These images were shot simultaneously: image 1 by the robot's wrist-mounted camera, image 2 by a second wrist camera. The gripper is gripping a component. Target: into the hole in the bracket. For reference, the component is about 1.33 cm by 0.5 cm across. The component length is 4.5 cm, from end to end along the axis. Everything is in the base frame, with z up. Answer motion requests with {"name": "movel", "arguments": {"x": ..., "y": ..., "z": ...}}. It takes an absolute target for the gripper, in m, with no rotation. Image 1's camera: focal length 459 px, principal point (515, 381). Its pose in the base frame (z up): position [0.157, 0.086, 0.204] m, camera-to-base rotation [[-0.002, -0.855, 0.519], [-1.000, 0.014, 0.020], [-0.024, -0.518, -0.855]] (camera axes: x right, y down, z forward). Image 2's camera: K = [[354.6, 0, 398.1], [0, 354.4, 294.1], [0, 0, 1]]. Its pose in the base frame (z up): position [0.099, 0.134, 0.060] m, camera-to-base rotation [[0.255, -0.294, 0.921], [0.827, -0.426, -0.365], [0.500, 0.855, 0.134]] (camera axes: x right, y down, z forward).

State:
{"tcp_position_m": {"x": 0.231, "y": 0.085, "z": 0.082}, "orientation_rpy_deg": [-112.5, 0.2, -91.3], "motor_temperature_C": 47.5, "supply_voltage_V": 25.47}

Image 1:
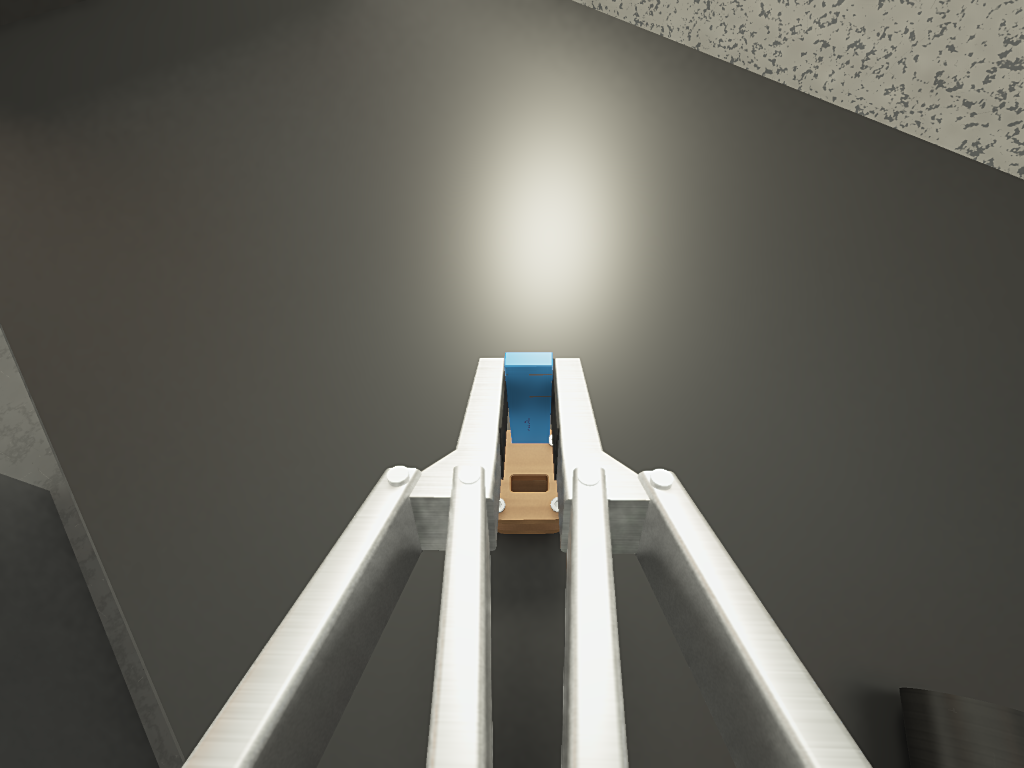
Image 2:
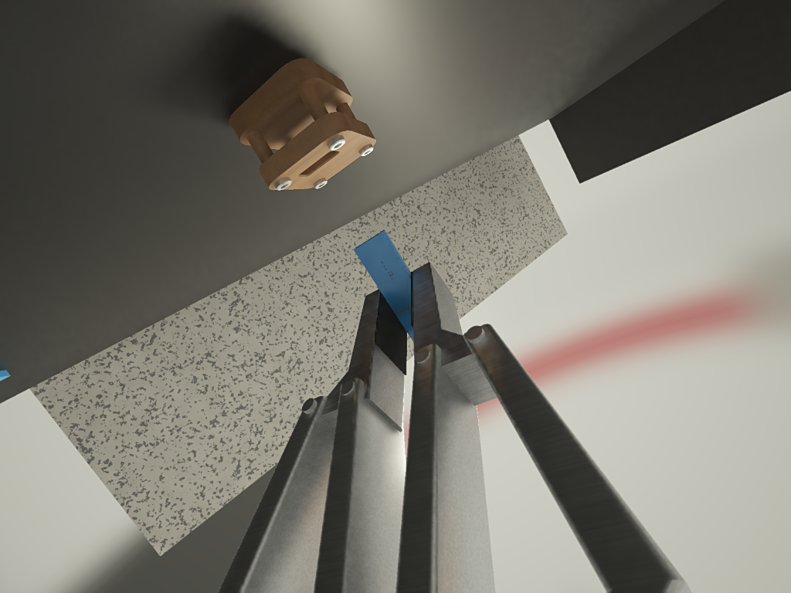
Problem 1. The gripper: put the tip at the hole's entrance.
{"name": "movel", "arguments": {"x": 0.225, "y": 0.086, "z": 0.051}}
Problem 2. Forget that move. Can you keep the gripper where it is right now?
{"name": "movel", "arguments": {"x": 0.231, "y": 0.085, "z": 0.082}}
